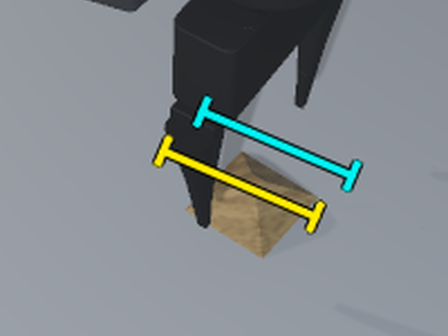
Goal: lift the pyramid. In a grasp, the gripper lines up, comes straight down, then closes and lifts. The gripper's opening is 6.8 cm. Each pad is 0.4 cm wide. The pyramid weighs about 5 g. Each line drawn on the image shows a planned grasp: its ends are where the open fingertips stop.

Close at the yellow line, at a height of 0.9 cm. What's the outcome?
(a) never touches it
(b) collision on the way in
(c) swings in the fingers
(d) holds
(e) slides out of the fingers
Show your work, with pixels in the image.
Open fingertips: (163, 151) and (315, 216)
Way in: clear.
The fingers overlap it by 0.5 cm from their tips.
They meet a corner or a slope.
That's too steep for friction to hold.
Answer: e
